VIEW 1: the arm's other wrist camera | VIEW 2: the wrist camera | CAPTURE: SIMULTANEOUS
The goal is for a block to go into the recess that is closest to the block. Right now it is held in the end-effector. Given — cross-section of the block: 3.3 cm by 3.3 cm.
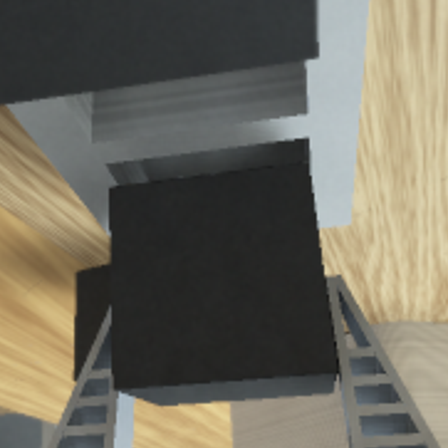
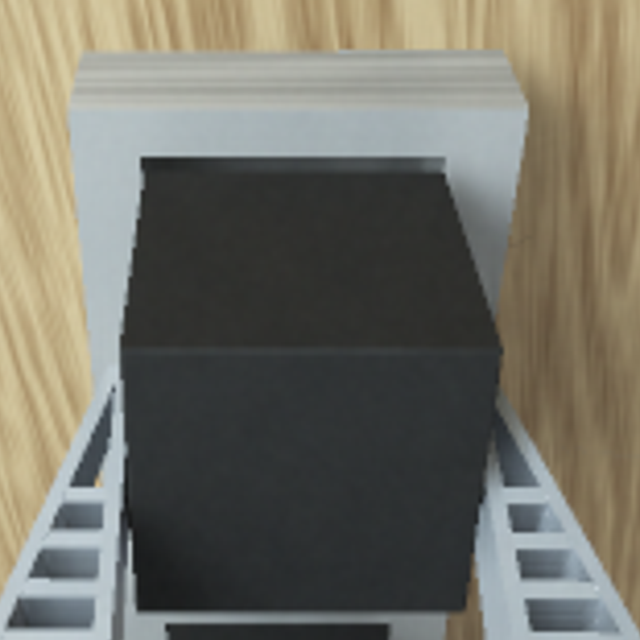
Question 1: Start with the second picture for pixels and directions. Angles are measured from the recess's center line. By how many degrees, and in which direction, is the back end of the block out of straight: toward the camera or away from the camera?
3.5°, toward the camera
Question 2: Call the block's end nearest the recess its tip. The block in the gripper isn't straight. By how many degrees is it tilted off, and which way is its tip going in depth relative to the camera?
3.5°, tip away from the camera
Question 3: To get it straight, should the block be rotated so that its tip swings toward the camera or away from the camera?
Toward the camera
